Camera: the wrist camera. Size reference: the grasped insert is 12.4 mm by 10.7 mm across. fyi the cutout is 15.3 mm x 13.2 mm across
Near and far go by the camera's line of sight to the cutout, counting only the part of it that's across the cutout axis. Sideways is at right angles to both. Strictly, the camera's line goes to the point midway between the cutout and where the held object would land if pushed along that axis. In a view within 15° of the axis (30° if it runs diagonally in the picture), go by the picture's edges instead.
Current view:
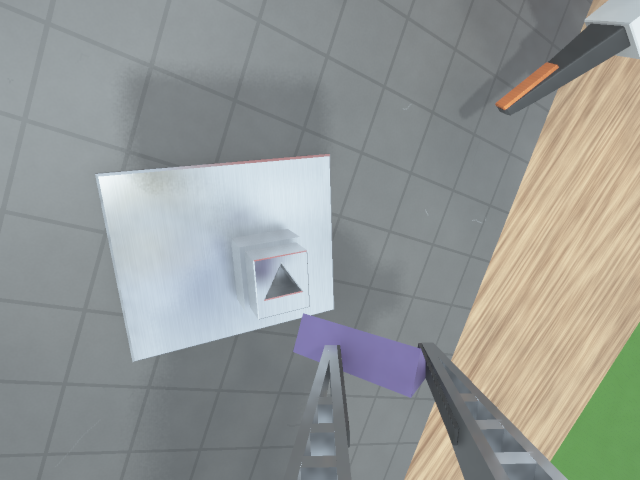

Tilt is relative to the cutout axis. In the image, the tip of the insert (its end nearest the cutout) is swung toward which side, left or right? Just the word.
left
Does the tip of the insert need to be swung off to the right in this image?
Yes.
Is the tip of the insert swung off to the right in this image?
No.
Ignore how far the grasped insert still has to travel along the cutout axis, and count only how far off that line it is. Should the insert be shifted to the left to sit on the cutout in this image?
No
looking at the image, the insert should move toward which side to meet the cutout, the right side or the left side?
the right side
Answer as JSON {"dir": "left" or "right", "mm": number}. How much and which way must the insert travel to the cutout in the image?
{"dir": "right", "mm": 5.6}
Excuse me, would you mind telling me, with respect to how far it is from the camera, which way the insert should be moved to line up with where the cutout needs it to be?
Nearer the camera
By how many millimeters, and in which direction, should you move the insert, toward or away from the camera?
3.0 mm toward the camera
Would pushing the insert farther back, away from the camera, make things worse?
Yes
